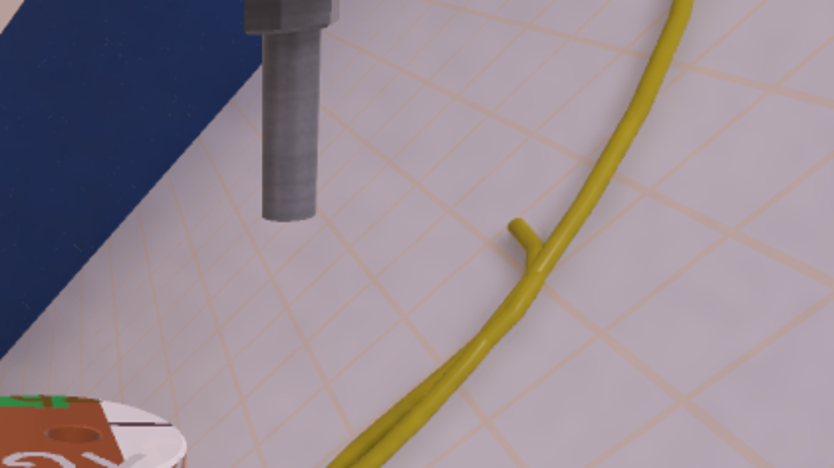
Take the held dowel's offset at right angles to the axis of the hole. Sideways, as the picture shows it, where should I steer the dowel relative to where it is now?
Further left
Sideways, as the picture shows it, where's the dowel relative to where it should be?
Too far right
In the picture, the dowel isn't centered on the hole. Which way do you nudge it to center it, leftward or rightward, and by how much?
Leftward, 26.8 mm
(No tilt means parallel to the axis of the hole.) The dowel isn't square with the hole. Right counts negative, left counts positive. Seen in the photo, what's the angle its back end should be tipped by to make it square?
-6°
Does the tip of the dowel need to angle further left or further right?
Further left
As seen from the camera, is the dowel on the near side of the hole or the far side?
far
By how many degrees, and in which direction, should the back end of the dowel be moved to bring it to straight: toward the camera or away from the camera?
11°, away from the camera
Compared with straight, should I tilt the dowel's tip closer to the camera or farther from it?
Closer to the camera.
